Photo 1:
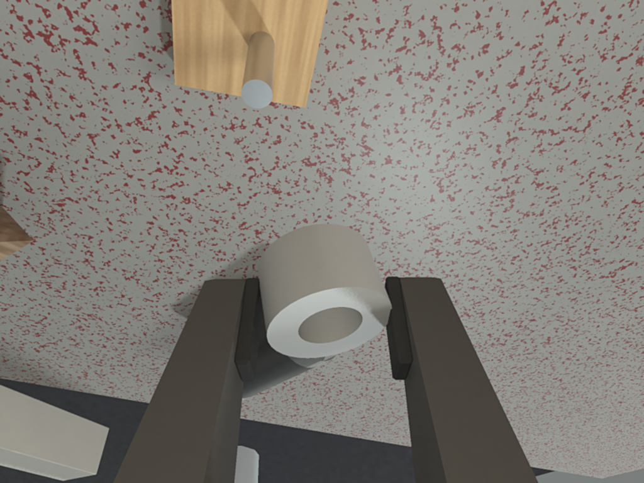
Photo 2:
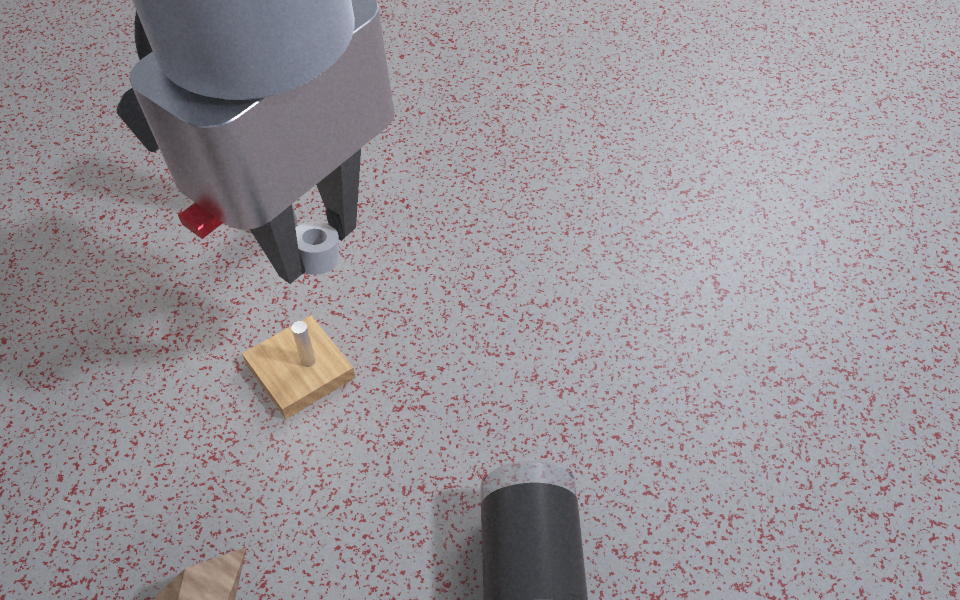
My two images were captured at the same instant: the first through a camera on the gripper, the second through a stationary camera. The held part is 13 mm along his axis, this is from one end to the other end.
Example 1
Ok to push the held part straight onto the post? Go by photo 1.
Not yet. Swing the held part's rear end 8.9 deg to the left, pivoting on its leading end. Shift the held part 12 mm to the left and 8 mm toward the viewer. Then slide it straight on.
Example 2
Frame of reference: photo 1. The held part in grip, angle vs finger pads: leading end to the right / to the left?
Left
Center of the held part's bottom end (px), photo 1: [314, 263]
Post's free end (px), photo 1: [256, 94]
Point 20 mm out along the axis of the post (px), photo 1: [252, 142]
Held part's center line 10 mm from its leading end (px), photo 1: [326, 309]
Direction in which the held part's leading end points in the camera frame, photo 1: [-0.21, -0.72, 0.66]
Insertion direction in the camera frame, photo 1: [-0.06, -0.74, 0.67]
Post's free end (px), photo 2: [299, 327]
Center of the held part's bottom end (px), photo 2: [315, 259]
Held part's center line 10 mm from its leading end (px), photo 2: [314, 242]
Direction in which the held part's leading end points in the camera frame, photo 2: [-0.10, 0.71, 0.70]
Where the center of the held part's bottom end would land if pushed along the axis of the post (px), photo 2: [329, 321]
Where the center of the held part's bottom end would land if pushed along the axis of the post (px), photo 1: [306, 125]
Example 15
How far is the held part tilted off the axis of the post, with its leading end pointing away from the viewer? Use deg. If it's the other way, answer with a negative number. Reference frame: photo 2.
-4.7
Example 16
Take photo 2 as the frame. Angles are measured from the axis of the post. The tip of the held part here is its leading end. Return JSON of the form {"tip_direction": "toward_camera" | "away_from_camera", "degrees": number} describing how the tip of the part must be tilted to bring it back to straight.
{"tip_direction": "away_from_camera", "degrees": 4.7}
